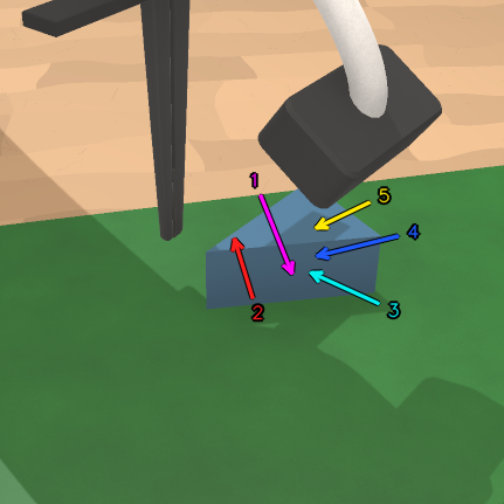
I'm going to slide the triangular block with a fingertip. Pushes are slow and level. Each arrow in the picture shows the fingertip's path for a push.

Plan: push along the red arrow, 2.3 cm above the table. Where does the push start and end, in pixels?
From (252, 297) to (234, 239)

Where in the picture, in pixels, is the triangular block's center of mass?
(297, 250)

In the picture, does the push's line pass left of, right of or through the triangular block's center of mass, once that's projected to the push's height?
Left of it

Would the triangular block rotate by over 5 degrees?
Yes.
